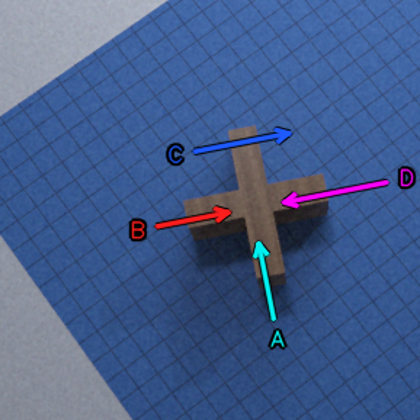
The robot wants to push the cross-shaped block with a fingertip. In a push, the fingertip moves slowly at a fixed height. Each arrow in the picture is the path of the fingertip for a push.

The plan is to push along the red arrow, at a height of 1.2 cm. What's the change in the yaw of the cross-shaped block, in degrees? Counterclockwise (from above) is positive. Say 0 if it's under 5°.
0

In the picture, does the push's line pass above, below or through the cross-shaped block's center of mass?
Through it

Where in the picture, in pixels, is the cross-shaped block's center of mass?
[257, 207]

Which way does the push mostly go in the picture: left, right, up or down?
right

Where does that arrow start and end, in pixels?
From [157, 226] to [228, 212]
